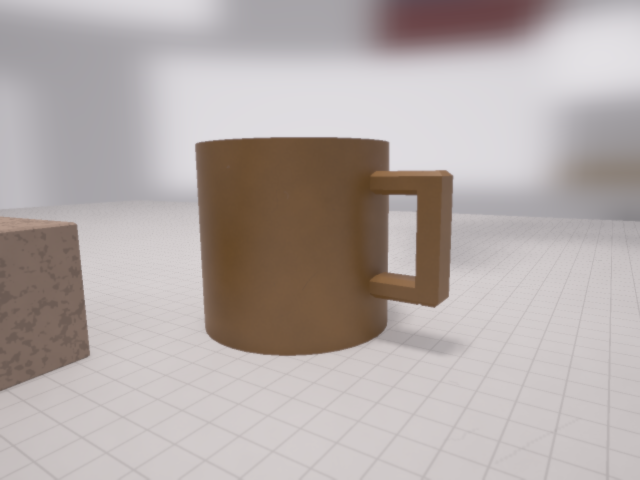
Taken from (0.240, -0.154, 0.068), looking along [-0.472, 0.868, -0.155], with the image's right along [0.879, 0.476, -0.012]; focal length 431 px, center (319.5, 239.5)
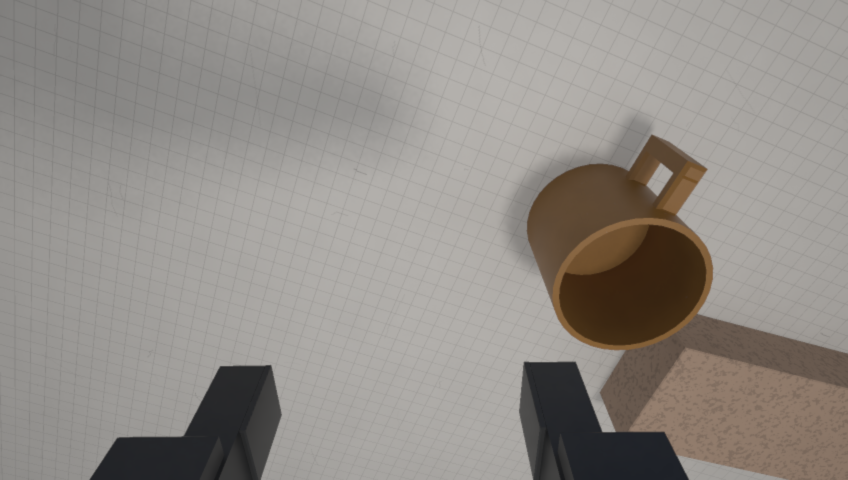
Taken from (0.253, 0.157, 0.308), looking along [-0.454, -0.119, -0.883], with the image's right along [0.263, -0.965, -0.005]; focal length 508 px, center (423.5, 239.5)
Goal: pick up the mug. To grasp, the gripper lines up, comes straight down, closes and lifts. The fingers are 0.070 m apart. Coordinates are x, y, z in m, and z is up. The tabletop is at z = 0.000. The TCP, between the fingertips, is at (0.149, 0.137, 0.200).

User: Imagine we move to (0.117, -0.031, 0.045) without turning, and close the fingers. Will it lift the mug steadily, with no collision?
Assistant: No.

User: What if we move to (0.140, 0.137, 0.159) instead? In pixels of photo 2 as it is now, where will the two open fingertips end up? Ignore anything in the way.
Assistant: (303, 325) and (494, 323)

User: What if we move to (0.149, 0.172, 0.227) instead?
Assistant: (94, 445) and (396, 442)

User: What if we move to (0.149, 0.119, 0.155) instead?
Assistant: (358, 311) and (548, 308)

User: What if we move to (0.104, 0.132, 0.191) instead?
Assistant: (280, 467) and (484, 465)

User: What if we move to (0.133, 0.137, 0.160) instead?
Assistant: (299, 343) and (488, 340)

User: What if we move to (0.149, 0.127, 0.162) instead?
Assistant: (332, 318) and (530, 315)

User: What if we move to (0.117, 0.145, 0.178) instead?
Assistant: (259, 406) and (459, 404)
